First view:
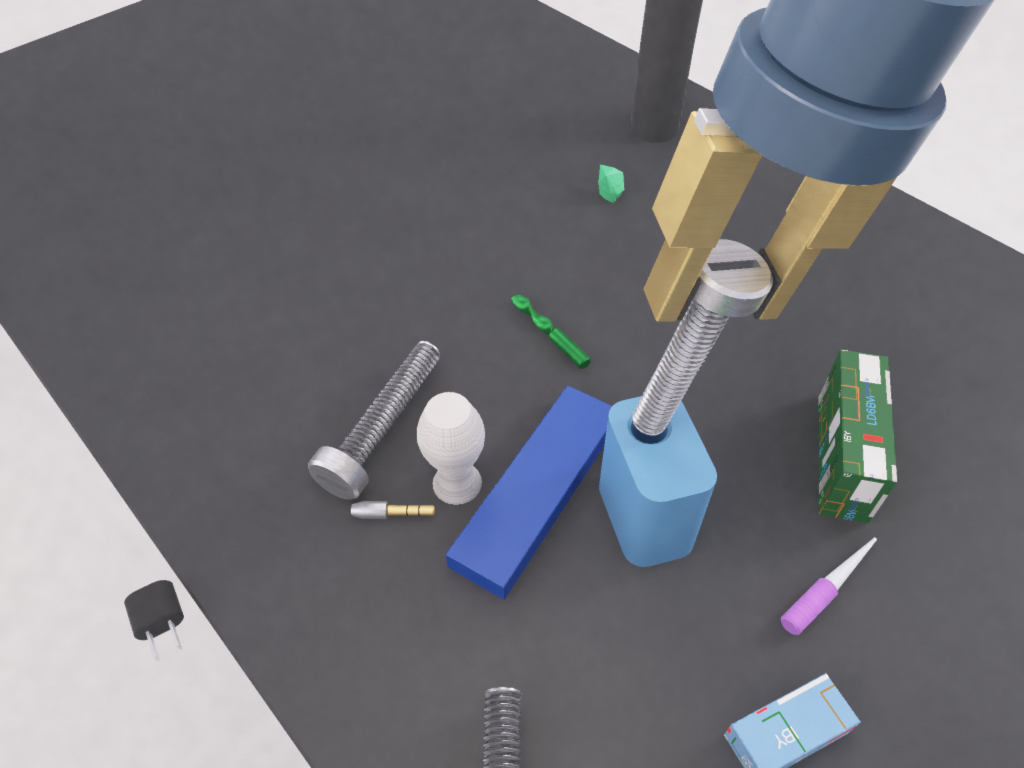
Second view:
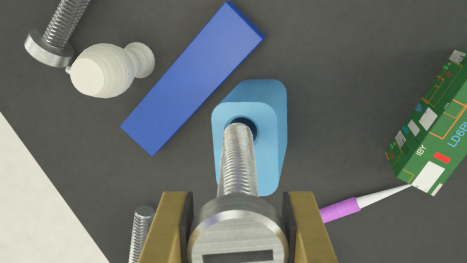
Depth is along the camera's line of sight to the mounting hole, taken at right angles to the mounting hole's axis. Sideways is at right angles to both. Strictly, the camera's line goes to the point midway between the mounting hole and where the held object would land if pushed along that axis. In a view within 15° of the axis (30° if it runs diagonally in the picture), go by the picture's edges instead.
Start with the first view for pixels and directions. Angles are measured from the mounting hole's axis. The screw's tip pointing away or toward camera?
toward

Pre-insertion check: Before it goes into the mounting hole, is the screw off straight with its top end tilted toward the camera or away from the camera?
Its top end is tilted 3.7° away from the camera.

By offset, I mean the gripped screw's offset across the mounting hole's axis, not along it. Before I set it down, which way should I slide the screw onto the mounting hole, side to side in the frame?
Right

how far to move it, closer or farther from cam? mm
farther, 1 mm

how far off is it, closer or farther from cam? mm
closer, 1 mm

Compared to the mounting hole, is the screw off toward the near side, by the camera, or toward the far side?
Toward the near side, 1 mm.

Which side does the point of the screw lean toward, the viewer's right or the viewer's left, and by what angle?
The viewer's left, 11.1°

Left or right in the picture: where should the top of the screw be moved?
Left

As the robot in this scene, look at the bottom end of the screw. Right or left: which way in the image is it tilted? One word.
left
